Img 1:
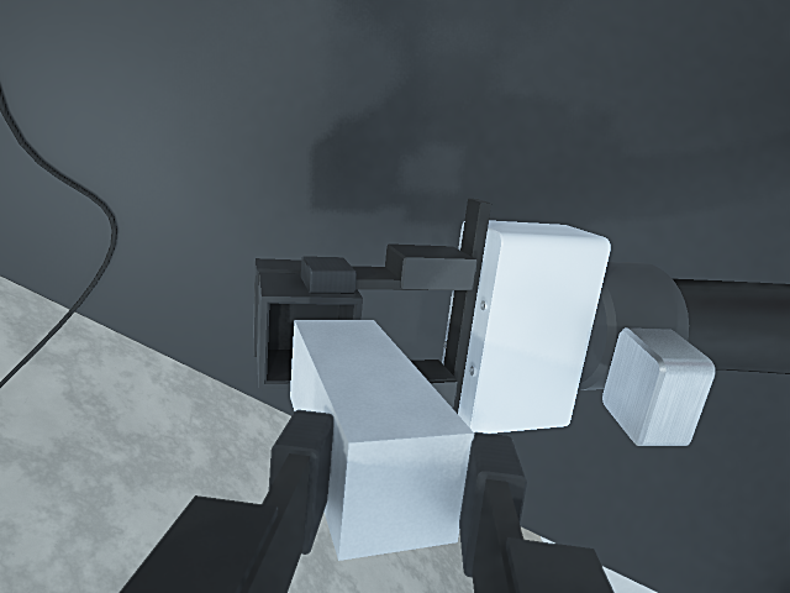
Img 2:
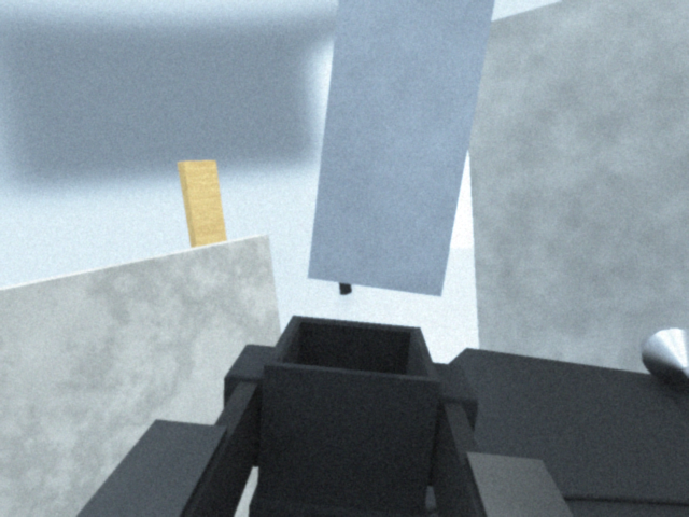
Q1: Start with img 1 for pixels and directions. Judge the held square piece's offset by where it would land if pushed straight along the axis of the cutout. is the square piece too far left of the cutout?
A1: no
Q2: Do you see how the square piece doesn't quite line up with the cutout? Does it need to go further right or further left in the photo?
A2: It needs to go further left.
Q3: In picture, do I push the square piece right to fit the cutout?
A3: No
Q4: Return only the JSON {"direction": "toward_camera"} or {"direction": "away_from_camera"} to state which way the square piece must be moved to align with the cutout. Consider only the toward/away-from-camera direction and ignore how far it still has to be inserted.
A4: {"direction": "away_from_camera"}
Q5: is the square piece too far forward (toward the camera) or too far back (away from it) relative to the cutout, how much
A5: too far forward, 1 mm
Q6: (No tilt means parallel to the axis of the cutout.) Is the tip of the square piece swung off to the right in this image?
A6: No.
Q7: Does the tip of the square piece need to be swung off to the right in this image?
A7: Yes.
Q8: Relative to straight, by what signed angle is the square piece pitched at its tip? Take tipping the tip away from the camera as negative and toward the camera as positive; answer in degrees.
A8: -2°
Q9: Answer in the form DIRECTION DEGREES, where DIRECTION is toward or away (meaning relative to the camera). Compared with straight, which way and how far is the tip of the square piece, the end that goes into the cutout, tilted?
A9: away 2
